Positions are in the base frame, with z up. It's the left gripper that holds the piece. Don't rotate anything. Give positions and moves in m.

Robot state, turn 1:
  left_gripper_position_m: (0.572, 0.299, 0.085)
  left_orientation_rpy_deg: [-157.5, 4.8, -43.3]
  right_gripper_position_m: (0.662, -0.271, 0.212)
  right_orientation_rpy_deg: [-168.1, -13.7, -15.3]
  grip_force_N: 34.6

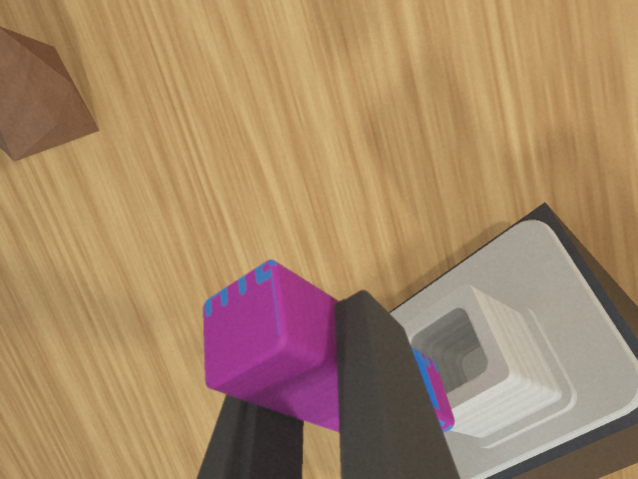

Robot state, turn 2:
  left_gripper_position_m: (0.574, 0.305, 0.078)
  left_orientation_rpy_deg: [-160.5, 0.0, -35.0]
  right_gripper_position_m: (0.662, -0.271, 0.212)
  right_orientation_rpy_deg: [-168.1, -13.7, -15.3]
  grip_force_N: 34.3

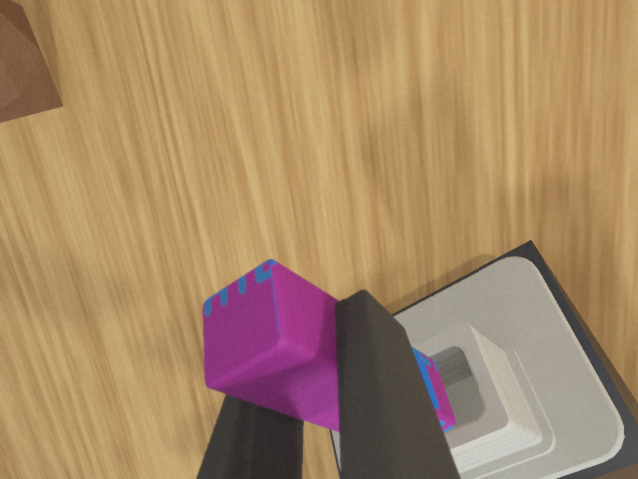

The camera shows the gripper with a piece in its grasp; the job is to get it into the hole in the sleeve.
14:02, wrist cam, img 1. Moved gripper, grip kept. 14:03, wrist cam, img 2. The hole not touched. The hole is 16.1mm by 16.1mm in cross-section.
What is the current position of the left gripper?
(0.574, 0.305, 0.078)
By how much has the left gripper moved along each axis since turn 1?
(0.002, 0.006, -0.007)
